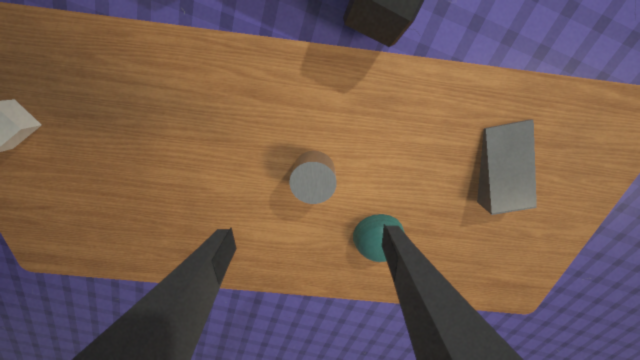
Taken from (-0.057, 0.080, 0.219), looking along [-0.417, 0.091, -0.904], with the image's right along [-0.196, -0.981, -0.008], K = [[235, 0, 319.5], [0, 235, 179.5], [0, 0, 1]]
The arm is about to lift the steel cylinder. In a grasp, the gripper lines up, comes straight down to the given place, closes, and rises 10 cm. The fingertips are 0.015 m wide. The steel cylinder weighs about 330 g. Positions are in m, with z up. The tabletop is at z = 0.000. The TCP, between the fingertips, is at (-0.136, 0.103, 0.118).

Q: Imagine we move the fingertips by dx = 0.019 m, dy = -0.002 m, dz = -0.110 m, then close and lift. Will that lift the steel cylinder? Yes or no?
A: No

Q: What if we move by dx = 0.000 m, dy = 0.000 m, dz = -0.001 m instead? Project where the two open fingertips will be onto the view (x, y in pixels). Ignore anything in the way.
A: (235, 237) and (381, 233)

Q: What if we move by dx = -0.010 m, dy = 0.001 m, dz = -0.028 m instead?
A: (251, 223) and (371, 220)

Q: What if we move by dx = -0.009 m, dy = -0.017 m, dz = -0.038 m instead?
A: (280, 208) and (395, 206)
